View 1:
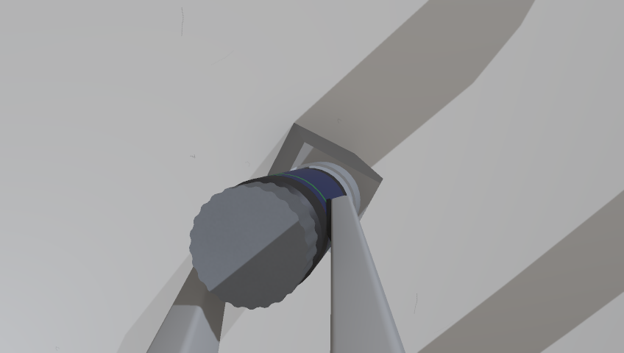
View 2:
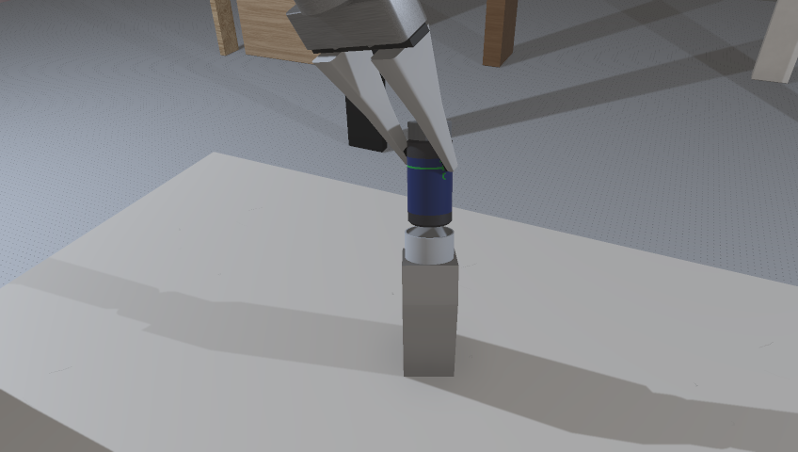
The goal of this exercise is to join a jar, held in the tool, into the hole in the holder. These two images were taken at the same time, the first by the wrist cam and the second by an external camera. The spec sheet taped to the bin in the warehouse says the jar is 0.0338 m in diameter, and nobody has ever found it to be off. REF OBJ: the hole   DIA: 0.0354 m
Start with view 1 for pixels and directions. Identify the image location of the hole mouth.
(313, 205)

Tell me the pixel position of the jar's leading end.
(310, 206)

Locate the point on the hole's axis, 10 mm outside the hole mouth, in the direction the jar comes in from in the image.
(308, 208)

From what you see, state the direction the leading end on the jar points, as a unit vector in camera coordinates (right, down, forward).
[0.21, -0.07, 0.97]

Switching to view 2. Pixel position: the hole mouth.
(429, 231)

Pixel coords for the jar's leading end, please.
(429, 222)

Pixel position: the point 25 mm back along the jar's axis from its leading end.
(429, 190)

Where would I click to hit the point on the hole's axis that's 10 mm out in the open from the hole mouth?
(429, 218)

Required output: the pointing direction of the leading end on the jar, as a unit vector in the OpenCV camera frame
[0.02, 0.97, 0.25]

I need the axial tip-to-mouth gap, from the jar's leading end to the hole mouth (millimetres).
7.2

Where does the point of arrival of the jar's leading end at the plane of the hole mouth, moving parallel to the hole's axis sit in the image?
(429, 231)

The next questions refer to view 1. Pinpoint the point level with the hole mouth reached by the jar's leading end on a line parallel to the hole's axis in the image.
(314, 204)

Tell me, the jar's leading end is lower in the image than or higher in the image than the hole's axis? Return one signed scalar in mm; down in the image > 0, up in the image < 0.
-0.4

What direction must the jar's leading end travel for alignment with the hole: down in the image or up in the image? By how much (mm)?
0.4 mm down

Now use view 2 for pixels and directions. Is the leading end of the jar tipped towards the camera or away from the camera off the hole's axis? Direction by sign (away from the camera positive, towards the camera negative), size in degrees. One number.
0
